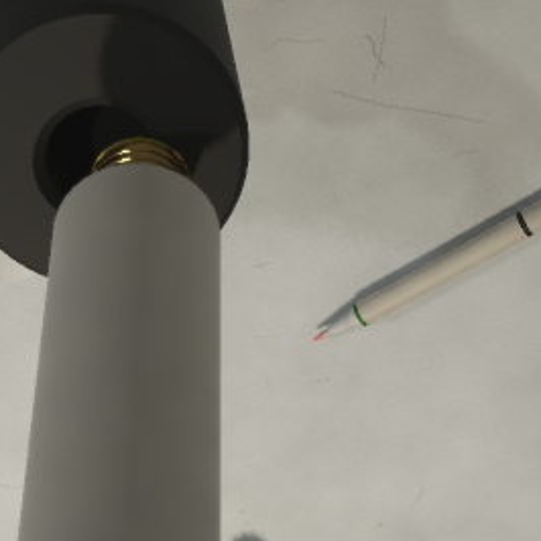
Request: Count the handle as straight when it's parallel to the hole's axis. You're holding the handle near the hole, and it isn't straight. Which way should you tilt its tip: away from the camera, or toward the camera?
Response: away
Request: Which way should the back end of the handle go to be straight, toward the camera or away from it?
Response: Toward the camera, by 5°.
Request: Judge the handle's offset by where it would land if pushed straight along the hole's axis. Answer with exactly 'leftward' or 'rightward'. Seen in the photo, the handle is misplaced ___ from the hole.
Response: rightward
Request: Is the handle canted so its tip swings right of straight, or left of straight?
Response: Right
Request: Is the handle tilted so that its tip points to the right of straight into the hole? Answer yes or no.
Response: yes
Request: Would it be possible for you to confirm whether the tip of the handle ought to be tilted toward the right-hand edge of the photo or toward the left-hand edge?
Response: It ought to be tilted toward the left-hand edge.
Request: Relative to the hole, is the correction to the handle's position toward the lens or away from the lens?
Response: Toward the lens
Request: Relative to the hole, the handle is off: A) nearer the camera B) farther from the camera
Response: B
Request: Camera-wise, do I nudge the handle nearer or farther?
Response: nearer
